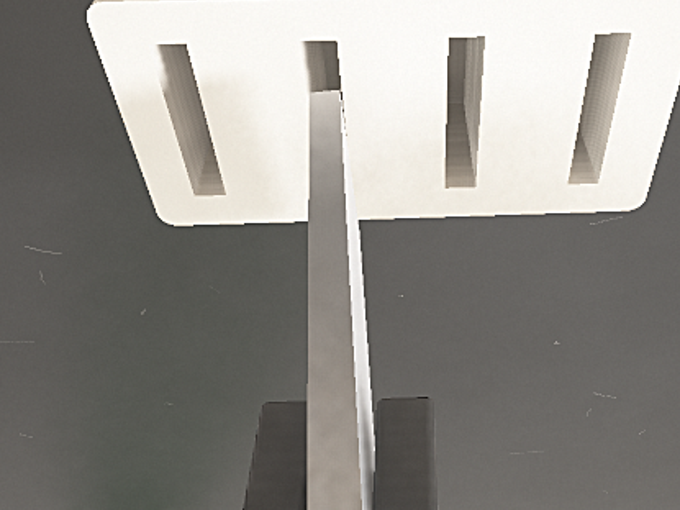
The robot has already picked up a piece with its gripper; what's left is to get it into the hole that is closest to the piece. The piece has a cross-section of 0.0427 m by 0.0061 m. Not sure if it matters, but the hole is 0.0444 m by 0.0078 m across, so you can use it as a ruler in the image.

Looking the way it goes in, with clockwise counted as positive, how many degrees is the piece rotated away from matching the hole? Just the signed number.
-2
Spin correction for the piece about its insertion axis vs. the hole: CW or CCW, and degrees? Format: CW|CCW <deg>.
CW 2
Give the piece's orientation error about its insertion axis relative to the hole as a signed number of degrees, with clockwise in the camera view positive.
-2°
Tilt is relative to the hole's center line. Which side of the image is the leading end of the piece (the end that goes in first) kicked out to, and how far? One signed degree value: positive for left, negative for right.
5°
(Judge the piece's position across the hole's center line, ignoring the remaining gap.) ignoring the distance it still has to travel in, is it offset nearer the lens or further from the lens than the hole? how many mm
further from the lens, 3.5 mm
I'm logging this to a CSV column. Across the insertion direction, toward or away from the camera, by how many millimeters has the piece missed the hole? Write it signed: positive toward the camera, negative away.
-3.5
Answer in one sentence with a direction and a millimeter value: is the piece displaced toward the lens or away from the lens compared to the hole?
It is displaced 3.5 mm away from the lens.
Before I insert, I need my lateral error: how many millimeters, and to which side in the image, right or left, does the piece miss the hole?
2.9 mm, right
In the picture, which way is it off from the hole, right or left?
right
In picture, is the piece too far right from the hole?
Yes
